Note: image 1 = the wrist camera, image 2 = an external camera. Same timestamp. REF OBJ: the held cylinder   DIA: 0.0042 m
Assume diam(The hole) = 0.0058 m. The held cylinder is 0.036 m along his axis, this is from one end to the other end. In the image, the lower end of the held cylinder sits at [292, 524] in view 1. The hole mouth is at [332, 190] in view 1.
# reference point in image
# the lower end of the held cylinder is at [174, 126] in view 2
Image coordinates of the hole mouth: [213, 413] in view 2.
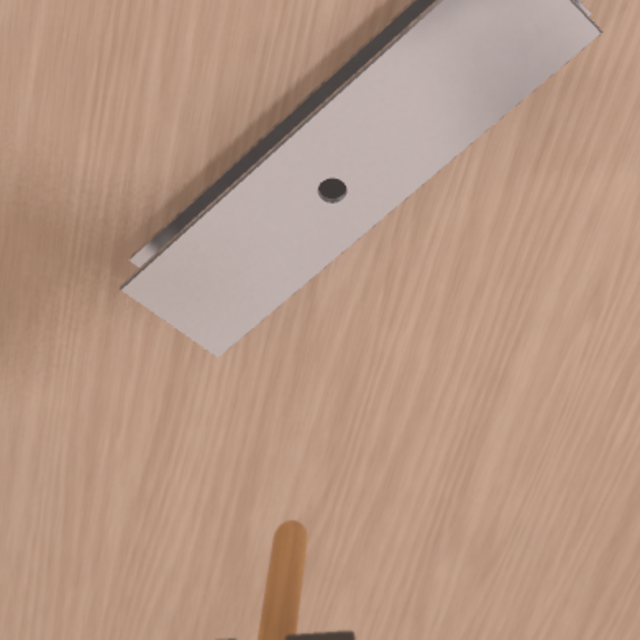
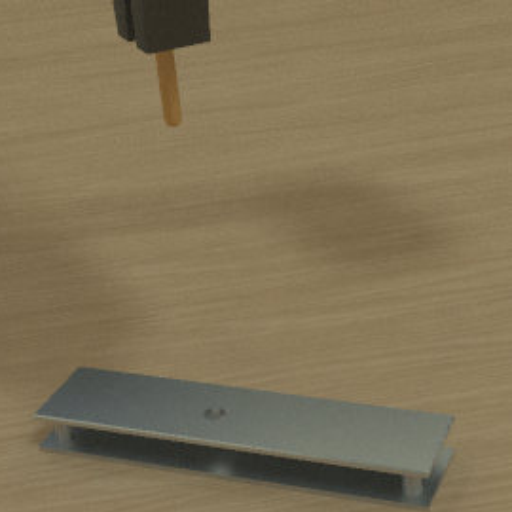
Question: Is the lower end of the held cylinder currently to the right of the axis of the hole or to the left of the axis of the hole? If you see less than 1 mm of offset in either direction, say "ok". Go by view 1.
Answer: Left

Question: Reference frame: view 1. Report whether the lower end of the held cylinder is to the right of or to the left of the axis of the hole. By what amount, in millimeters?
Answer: Left, 3 mm

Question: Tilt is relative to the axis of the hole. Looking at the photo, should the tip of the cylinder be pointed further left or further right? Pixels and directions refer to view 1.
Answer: It should be pointed further left.

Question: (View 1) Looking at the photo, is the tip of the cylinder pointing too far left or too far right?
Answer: It's pointing too far right.
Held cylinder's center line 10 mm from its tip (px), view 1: [282, 600]
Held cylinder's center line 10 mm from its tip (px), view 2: [168, 82]
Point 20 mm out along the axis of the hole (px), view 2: [206, 345]
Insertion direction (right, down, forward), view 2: [0.07, 0.83, 0.55]
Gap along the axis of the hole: 76 mm
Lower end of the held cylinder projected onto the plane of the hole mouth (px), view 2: [206, 408]
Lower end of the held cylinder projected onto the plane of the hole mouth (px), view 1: [315, 194]

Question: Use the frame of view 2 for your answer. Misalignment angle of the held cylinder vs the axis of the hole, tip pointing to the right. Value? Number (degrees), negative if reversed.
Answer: 1

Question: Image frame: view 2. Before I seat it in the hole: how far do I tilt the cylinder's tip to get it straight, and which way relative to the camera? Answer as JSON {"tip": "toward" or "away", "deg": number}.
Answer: {"tip": "away", "deg": 3}

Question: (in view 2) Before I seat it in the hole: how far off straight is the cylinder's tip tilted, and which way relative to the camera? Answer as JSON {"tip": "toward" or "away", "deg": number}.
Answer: {"tip": "toward", "deg": 3}
